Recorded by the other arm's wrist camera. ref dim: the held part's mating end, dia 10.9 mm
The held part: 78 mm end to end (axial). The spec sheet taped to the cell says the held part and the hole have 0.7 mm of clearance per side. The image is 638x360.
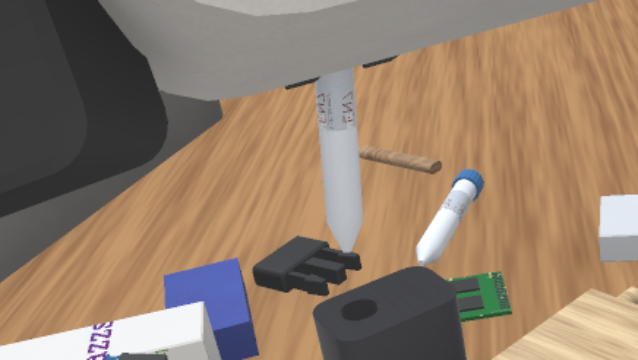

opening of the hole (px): [359, 309]
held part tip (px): [347, 250]
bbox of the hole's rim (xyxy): [339, 299, 378, 320]
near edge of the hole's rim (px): [361, 319]
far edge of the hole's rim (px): [357, 300]
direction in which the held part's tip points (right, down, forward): [0.02, 0.92, 0.38]
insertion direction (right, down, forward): [0.13, 0.87, 0.48]
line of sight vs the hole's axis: 59°
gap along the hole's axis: 2.2 cm
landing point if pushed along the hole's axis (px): [360, 312]
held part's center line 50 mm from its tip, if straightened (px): [313, 92]

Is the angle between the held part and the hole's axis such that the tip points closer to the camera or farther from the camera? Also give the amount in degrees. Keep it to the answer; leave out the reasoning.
closer, 5°

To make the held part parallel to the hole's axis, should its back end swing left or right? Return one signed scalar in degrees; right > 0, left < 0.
-7

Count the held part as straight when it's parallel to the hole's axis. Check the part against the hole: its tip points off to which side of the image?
Left

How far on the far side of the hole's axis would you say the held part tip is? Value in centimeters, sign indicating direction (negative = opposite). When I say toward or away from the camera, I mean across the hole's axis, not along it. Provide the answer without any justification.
-0.2

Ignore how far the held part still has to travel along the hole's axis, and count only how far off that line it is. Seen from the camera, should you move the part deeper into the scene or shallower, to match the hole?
Deeper
